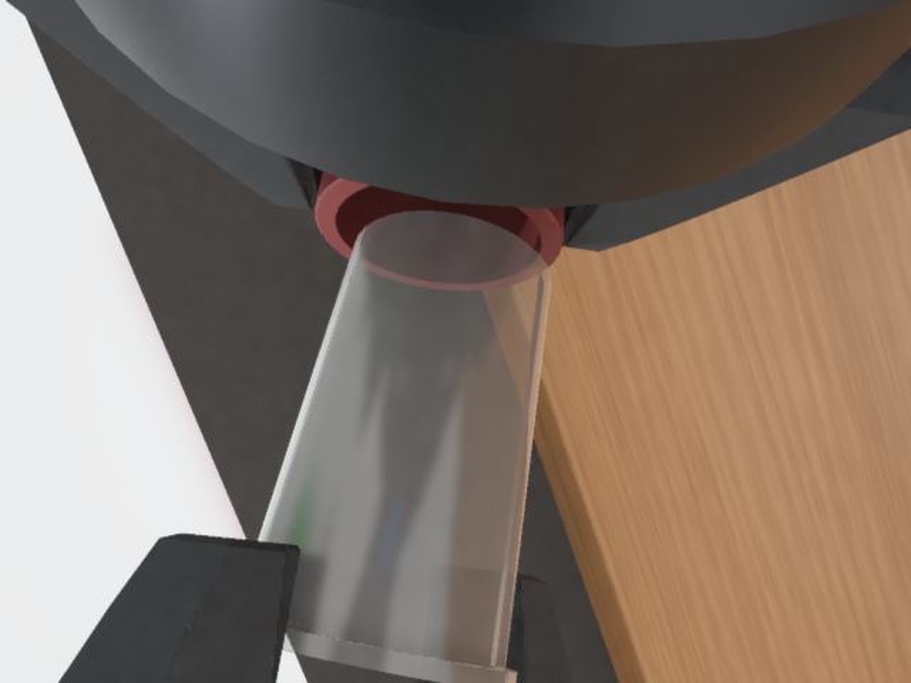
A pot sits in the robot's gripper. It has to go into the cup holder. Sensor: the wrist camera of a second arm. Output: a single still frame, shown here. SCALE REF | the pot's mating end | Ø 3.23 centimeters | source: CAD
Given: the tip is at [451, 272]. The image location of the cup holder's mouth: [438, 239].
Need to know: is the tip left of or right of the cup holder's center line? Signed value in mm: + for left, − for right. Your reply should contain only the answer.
-2.9

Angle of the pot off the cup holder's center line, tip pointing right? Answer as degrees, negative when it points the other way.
5

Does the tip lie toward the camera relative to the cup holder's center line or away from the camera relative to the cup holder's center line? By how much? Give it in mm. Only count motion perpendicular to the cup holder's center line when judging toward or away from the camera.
1.6 mm toward

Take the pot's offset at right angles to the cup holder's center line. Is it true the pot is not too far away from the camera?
Yes

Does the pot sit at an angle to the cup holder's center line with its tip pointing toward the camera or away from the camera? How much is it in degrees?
5° away

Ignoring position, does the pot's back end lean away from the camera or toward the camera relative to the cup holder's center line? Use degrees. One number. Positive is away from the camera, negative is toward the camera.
-5
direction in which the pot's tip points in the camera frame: [0.18, -0.89, 0.42]
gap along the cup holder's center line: 6.5 mm
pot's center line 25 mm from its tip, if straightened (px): [432, 422]
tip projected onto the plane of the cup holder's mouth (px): [456, 237]
